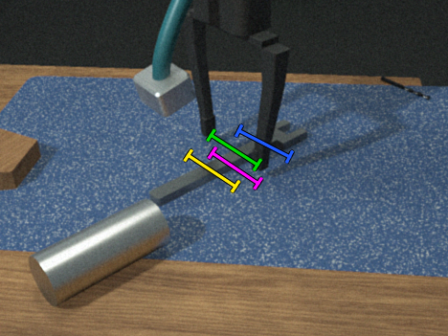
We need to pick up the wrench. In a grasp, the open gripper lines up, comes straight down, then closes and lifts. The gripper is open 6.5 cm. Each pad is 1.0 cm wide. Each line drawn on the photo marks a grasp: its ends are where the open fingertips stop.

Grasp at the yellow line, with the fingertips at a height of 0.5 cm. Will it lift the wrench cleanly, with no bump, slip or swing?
Yes
